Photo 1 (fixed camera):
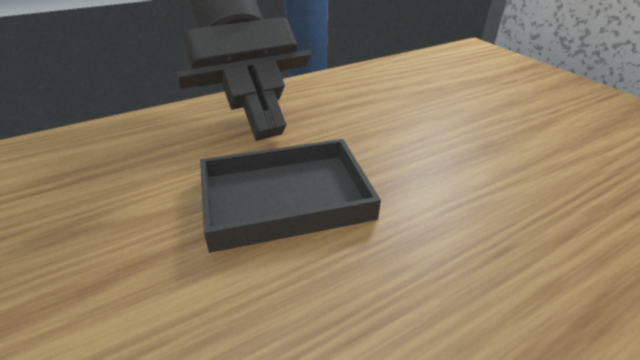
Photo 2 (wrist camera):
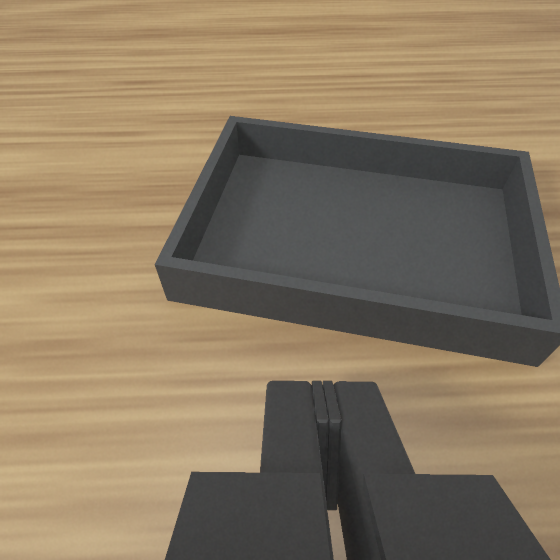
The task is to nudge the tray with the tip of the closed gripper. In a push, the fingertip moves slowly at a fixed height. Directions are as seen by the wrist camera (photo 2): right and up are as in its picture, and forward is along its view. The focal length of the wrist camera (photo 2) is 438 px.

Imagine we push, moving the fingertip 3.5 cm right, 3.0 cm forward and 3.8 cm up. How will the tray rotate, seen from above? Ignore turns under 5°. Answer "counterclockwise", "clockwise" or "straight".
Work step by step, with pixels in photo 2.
The push goes from [320, 420] to [421, 271].
In photo 2, it goes mostly up.
The center of mass is at [357, 228]. Projected to the push's height, it's at [360, 215].
The push's line passes right of the center of mass.
Pushing up, right of the center of mass, turns it counterclockwise.
Answer: counterclockwise

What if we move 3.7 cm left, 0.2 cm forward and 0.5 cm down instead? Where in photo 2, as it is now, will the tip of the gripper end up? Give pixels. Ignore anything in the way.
[178, 435]
